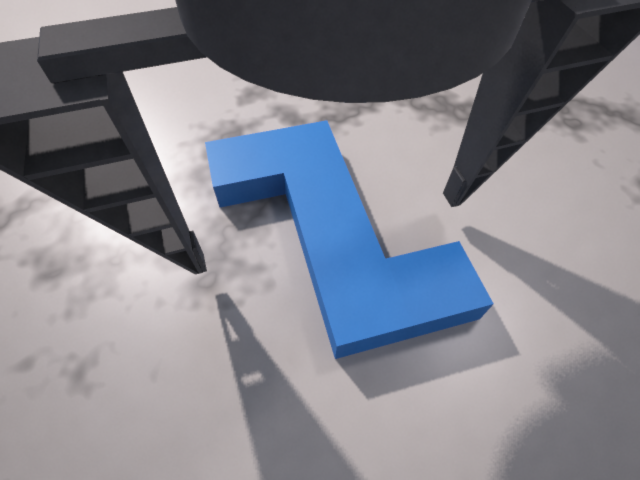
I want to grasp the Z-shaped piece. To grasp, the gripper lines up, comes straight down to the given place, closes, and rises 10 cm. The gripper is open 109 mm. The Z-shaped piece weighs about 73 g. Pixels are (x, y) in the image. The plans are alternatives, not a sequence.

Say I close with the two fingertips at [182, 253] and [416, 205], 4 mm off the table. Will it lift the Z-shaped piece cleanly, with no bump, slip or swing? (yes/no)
yes

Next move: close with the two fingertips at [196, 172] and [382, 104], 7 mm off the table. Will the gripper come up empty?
Yes

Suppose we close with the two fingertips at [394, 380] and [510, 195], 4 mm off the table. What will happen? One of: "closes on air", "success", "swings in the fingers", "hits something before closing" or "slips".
slips

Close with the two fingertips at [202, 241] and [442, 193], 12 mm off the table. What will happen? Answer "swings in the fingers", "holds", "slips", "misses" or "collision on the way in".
holds

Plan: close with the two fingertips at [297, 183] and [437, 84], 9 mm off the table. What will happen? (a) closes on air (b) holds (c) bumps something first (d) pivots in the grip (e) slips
c

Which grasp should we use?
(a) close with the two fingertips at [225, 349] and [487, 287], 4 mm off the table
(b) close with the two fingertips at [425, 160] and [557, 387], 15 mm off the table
(a)

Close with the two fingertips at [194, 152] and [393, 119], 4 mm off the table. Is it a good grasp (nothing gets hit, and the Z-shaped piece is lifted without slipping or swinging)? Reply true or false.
false

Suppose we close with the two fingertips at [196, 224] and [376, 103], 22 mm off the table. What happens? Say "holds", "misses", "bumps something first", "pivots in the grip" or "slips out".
misses

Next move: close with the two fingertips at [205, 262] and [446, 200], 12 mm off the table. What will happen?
It's held firmly, and lifts cleanly.

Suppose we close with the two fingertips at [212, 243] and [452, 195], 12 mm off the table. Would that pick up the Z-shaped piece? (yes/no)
yes

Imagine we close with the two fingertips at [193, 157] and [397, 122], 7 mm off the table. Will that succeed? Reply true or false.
true
